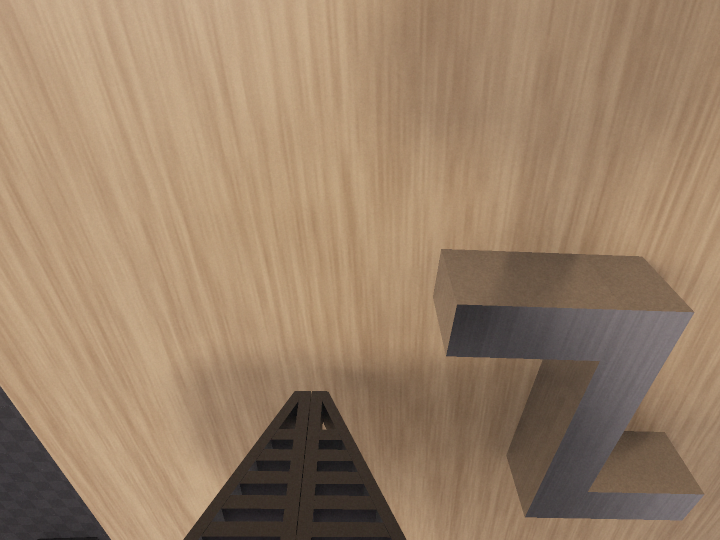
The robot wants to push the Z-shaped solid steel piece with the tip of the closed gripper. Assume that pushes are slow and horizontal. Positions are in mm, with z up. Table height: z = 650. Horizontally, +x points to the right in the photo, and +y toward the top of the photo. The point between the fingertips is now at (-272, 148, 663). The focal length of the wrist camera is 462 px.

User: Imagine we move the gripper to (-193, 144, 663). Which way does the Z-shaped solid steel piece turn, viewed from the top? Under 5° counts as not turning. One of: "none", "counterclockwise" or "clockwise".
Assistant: none

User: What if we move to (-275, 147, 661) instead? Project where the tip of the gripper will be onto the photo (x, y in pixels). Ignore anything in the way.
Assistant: (303, 398)
